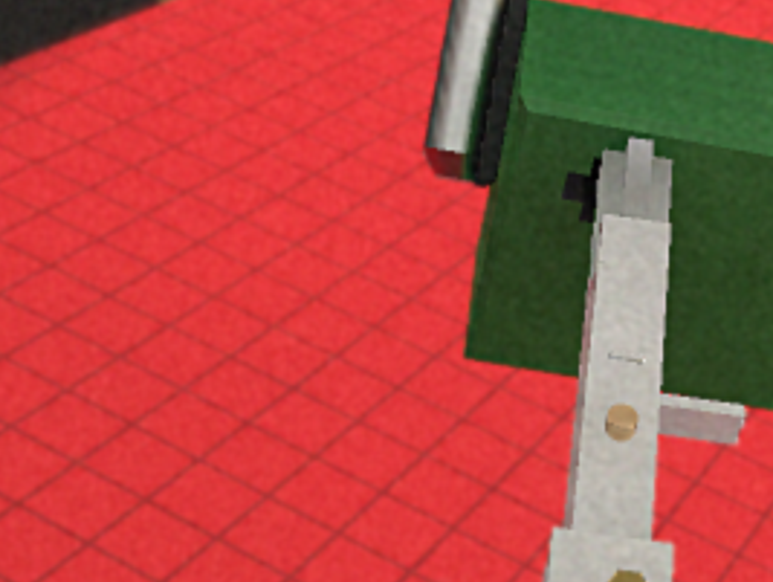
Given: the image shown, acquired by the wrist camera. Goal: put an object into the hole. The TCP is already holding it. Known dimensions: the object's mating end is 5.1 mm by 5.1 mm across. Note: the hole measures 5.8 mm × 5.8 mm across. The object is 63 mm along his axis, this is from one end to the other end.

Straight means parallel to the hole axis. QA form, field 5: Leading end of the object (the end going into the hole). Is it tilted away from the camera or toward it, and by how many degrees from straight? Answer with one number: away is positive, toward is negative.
-12°
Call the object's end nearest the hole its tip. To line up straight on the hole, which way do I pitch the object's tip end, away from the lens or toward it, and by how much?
Away from the lens, 12°
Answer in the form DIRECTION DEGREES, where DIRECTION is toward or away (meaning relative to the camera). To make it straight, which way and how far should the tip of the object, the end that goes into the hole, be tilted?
away 12
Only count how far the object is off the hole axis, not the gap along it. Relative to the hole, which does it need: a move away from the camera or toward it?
away
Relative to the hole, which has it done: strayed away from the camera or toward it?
toward
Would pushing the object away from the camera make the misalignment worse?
No
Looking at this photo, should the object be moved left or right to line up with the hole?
It should be moved left.
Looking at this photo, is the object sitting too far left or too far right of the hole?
It's sitting too far right.
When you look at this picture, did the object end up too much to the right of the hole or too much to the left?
right
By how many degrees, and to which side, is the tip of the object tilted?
3° to the right
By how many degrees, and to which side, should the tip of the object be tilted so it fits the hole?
3° to the left
